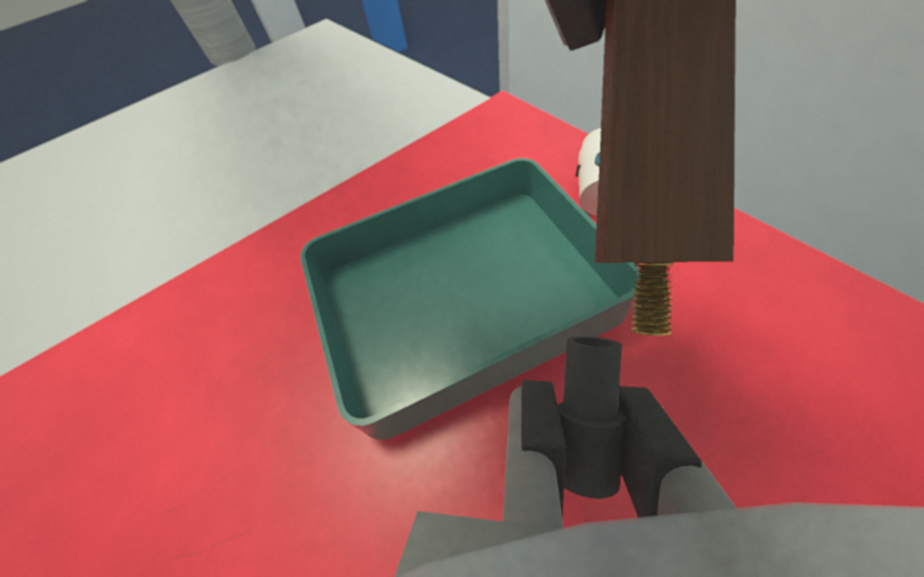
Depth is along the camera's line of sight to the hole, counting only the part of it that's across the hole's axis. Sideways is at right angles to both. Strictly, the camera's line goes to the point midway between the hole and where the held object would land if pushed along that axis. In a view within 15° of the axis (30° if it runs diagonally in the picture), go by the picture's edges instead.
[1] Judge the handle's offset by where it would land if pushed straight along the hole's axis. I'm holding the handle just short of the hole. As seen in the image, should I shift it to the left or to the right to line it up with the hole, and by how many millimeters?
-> To the left, 11.6 mm
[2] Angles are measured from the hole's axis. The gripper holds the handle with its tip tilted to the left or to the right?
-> The tip is tilted to the right.
